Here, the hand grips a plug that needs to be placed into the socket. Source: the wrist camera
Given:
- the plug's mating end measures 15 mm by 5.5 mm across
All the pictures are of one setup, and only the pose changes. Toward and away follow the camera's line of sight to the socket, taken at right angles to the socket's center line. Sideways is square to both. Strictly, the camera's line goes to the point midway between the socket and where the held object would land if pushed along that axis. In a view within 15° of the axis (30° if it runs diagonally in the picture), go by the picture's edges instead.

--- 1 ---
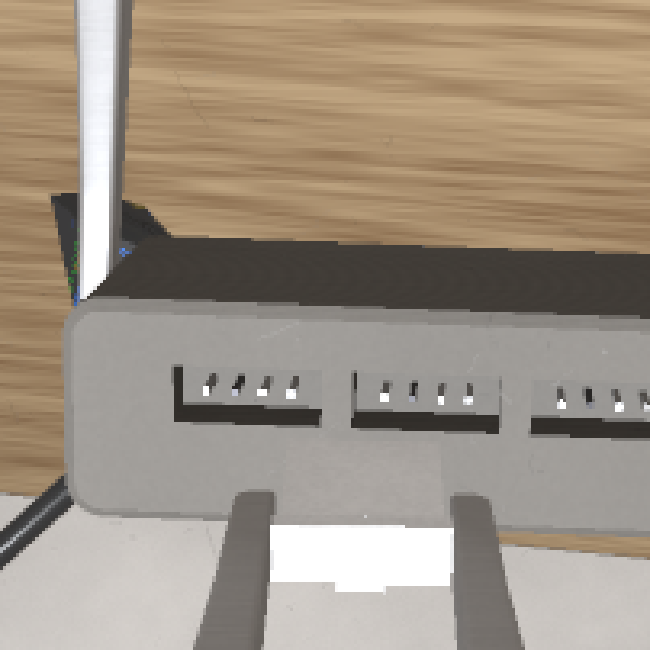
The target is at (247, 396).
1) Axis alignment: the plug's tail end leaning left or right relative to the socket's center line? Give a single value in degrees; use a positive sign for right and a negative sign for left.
5.9

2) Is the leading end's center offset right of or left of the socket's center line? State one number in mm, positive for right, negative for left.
14

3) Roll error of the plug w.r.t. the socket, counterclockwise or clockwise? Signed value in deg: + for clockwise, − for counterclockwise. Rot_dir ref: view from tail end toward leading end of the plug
0.0
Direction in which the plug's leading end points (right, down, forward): [-0.03, -0.41, 0.91]

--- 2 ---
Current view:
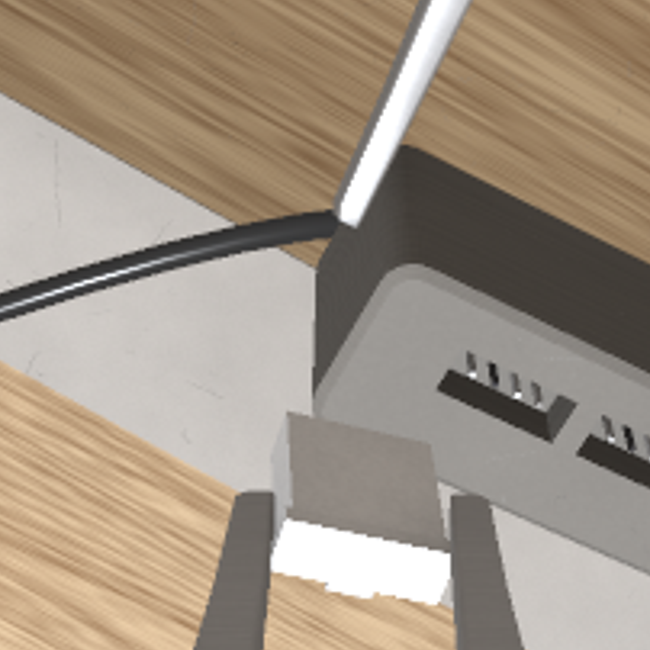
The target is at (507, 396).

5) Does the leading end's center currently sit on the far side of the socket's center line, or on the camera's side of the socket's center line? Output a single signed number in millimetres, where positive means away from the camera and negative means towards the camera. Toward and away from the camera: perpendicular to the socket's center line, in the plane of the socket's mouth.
-11

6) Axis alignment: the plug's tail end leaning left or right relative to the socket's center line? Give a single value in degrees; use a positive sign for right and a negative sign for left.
3.0

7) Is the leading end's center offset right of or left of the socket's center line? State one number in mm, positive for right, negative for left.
-17

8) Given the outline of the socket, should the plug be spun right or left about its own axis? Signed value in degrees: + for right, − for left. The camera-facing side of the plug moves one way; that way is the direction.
9.8
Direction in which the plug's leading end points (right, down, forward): [-0.11, -0.54, 0.83]

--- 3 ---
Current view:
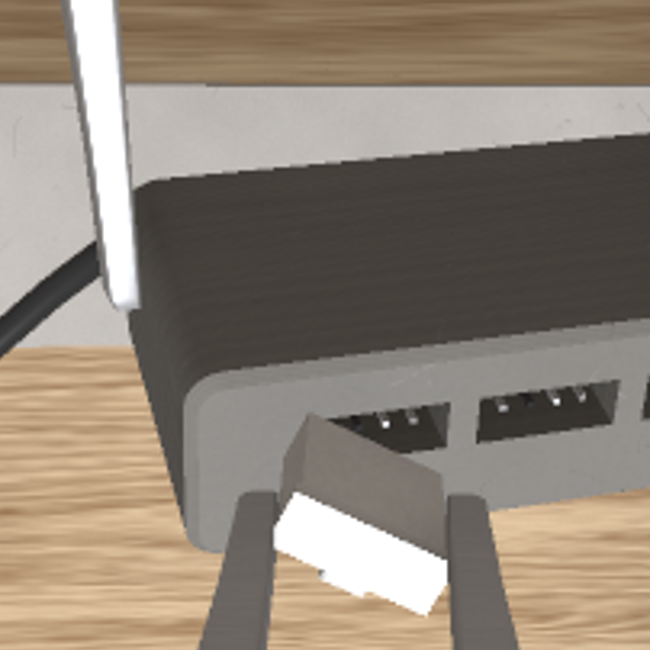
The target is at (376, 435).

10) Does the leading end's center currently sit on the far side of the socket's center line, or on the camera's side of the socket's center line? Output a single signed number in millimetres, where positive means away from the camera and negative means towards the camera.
-1

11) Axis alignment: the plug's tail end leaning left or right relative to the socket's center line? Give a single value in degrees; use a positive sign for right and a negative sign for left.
-10.2

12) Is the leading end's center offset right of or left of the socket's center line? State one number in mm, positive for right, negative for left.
-2

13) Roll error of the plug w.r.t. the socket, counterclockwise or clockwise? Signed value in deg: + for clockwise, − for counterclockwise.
26.7
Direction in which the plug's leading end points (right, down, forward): [-0.03, -0.41, 0.91]

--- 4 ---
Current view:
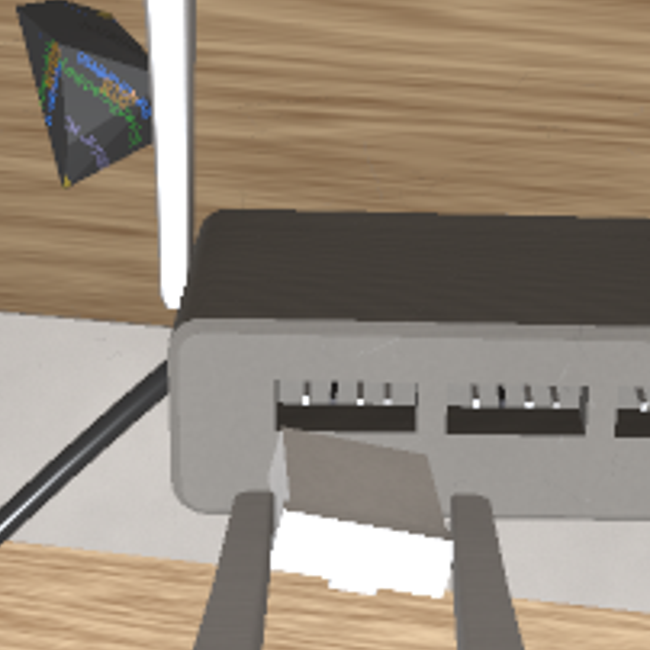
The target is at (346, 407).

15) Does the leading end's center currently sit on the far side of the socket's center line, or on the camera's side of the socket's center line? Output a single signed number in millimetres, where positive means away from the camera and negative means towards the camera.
-3

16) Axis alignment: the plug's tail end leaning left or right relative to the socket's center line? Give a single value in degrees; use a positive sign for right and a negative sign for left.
5.6

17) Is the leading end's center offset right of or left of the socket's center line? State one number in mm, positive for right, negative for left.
0

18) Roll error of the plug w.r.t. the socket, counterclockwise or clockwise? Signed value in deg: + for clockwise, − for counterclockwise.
13.8
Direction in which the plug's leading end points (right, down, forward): [-0.13, -0.41, 0.90]

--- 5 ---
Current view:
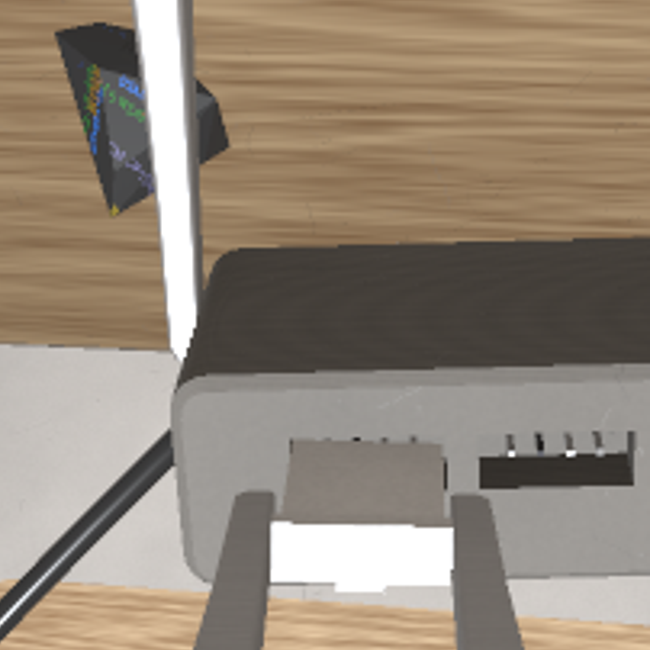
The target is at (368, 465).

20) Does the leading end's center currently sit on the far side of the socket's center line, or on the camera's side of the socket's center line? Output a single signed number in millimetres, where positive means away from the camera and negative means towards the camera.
0

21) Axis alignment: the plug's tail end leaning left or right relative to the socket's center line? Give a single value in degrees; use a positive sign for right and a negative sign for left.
0.1

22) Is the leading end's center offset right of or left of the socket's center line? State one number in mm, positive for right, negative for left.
0

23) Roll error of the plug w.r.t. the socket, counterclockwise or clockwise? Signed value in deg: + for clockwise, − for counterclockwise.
3.5
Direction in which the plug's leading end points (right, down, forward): [-0.01, -0.40, 0.92]

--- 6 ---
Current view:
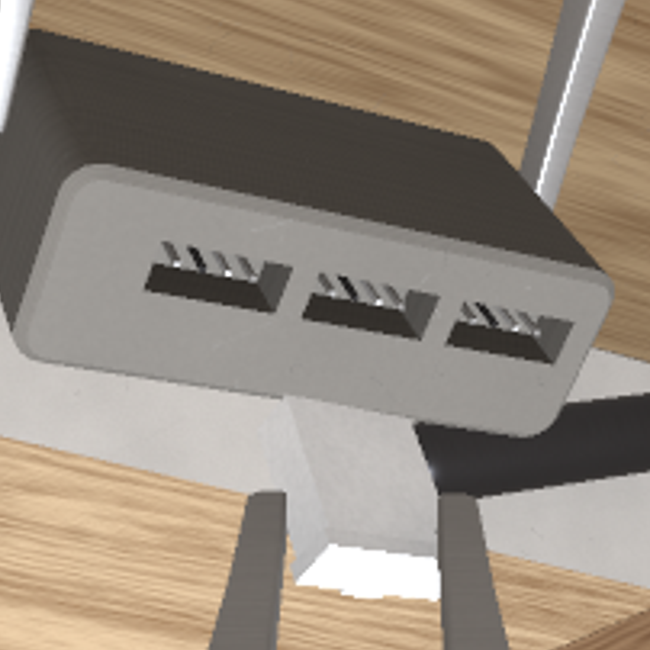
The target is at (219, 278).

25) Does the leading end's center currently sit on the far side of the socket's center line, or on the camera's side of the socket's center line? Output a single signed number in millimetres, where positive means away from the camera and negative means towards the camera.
3

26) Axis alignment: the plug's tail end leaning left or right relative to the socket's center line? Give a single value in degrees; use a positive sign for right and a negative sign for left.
-8.4

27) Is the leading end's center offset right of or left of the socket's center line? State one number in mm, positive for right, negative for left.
3

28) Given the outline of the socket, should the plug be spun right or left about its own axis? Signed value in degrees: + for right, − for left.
-6.2
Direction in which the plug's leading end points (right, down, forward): [-0.30, -0.75, 0.59]

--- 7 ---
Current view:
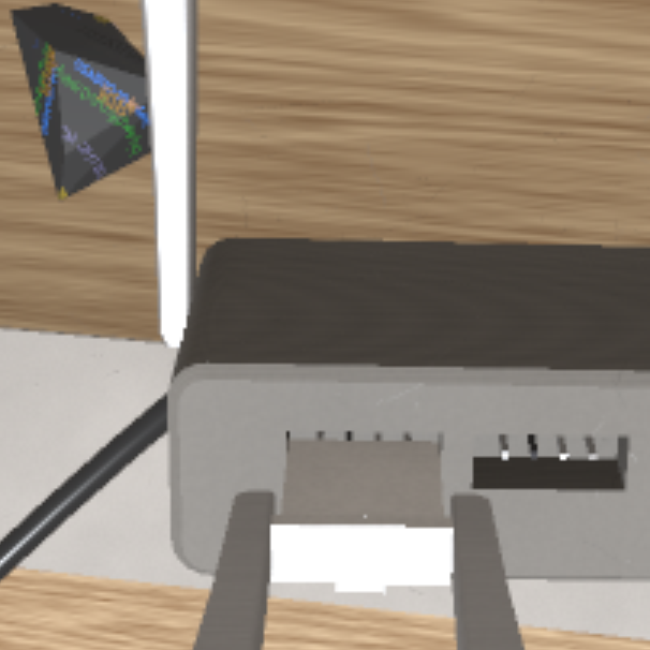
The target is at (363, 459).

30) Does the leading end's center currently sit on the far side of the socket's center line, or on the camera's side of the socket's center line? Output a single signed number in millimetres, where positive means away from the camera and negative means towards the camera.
0

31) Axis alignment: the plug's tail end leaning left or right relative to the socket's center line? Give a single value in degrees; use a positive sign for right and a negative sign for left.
0.0

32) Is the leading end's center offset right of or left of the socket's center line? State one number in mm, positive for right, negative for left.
0

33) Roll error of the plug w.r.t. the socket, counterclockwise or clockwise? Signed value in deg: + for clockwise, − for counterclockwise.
0.0
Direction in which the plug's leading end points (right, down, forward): [-0.03, -0.41, 0.91]

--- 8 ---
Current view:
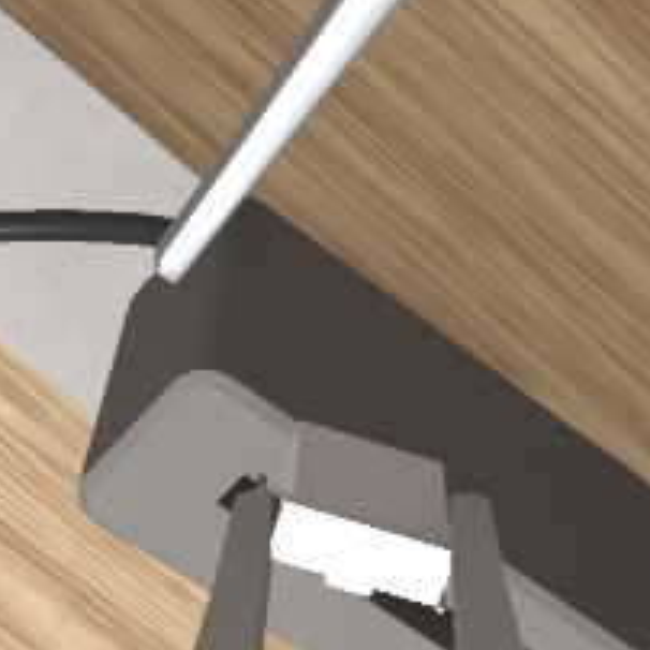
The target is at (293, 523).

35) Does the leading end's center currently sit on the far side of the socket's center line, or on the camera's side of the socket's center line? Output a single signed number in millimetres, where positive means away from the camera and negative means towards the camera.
-11

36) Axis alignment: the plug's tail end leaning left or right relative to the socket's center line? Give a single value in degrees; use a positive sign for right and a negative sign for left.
1.1

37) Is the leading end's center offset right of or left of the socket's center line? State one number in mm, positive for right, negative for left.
7

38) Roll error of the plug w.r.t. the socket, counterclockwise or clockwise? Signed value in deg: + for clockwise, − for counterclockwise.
-20.8
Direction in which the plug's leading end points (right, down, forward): [-0.03, -0.41, 0.91]
